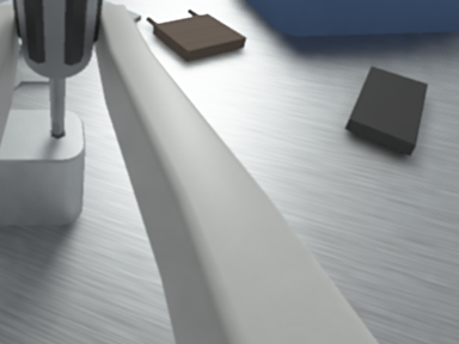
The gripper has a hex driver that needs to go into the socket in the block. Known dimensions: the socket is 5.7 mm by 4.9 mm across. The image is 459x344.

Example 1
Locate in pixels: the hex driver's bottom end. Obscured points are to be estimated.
[57, 129]
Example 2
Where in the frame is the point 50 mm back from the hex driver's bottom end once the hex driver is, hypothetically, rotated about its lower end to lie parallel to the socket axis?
[58, 10]
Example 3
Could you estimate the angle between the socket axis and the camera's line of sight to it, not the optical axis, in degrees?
47°
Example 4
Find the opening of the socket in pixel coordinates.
[57, 133]
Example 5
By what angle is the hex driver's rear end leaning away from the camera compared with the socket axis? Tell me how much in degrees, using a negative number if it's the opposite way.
-22
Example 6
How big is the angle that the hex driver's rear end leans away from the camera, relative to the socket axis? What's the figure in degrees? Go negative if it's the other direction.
-22
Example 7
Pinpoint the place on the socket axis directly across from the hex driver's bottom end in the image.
[57, 129]
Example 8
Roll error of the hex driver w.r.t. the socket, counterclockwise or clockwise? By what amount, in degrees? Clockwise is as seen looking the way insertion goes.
Can't tell exactly from this view: somewhere between 4° clockwise and 25° counterclockwise. A closer look or another angle would help.
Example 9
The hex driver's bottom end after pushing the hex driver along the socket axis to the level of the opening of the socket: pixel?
[57, 133]
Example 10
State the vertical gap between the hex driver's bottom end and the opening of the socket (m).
0.0020 m
